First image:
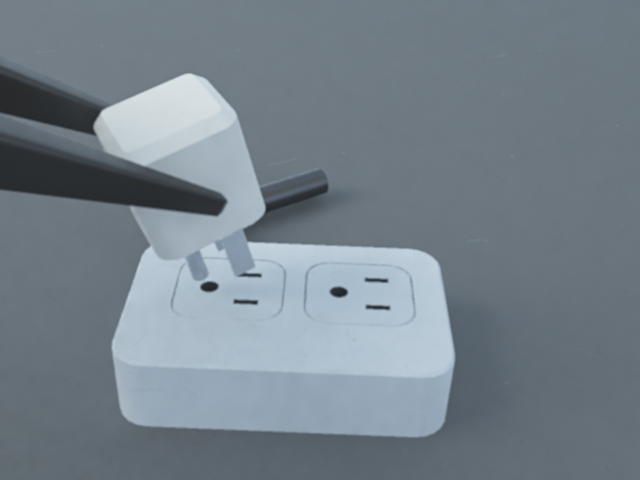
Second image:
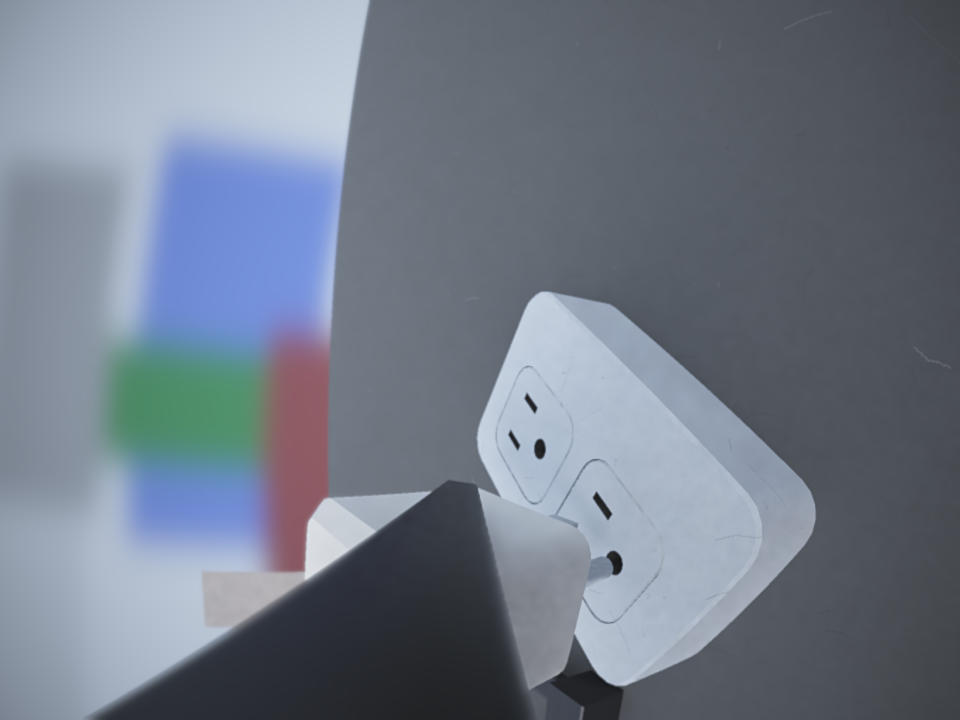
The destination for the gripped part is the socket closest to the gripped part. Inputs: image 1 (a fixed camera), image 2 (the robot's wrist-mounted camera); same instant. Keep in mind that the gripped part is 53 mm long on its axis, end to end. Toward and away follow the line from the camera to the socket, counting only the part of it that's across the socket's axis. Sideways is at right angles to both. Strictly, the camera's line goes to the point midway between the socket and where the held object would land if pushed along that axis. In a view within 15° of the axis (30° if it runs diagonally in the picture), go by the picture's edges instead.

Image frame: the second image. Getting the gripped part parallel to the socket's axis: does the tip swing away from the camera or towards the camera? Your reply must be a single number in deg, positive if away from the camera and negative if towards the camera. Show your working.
If it were straight, the gripped part would be seen about 52° from end-on
It's seen about 38° from end-on
Its tail end leans 52 - 38 = 14° towards the camera, so its tip points away from the camera
Final answer: -14
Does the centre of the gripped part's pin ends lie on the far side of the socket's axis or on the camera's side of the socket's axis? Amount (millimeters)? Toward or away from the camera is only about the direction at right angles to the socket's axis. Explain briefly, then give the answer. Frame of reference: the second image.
The second image: tip at [580, 557], socket at [600, 542]
The first image: tip at [219, 266], socket at [229, 287]
Let g be the gap along the axis, d the offset away from the second image's camera, and s the offset downward in the second image
s ≈ 2.5 mm
In the second image it looks 4.5 mm out along the axis: 0.76 g + 0.65 d - 0.01 s = 4.5
In the first image it looks -2.6 mm across the axis (right is positive): 0.66 d - 0.76 s = -2.6
Solving: g = 6.9 mm, d = -1.1 mm
Final answer: 1.1 mm to the camera's side
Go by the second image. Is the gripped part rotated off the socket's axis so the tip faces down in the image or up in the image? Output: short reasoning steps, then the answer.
Tip at [580, 557]
20 mm back along its center line: [514, 579]
If it were straight, that would be at [495, 570]
The difference has a component of 10.2 px down in the image
At about 5.4 px/mm, that's 10.2 / 5.4 = 1.9 mm
Its tail end leans asin(1.9 / 20) = 5° that way, so its tip points up in the image
Final answer: Up
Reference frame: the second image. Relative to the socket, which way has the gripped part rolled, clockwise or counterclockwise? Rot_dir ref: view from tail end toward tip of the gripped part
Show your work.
Across its tip, its midline runs from [574, 587] to [587, 525]
Matched to the socket, that would run from [562, 578] to [600, 534]
So it's rolled about 28° counterclockwise
Final answer: Counterclockwise
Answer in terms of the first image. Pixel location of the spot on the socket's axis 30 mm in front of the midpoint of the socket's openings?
[227, 197]
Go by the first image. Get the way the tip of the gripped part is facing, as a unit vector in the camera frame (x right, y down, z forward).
[0.19, 0.72, 0.67]
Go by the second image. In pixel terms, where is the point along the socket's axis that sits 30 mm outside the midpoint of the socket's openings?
[476, 559]
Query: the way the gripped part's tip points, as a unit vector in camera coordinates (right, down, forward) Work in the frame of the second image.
[0.72, 0.11, 0.68]
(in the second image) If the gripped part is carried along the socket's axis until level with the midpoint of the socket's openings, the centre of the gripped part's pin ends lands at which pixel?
[605, 552]
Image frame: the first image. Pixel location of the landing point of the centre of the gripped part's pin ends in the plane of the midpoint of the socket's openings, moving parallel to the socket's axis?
[220, 286]
